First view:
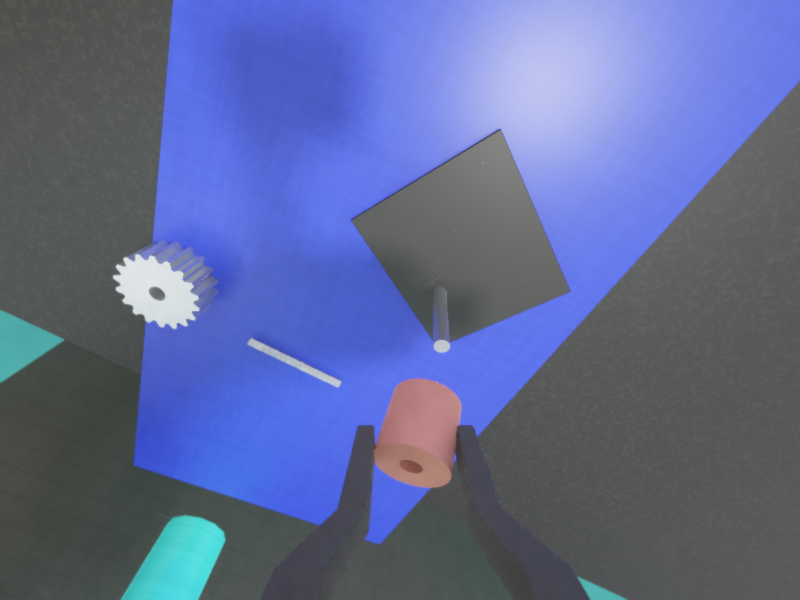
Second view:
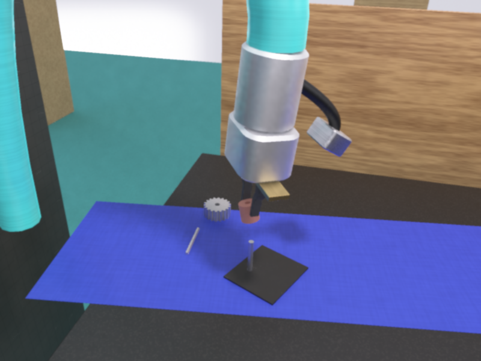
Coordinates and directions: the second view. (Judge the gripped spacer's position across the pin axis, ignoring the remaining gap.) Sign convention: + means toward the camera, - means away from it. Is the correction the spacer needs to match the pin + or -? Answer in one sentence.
The correction is +.
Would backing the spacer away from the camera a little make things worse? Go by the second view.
Yes
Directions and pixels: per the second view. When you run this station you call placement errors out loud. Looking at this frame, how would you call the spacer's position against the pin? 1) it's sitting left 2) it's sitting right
1
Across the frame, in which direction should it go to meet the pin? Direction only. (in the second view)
right
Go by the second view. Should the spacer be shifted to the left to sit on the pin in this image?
No
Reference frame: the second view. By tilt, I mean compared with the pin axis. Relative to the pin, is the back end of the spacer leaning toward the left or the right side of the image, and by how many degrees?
Toward the left side, 12 degrees
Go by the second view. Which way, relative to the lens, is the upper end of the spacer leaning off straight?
Away from the lens
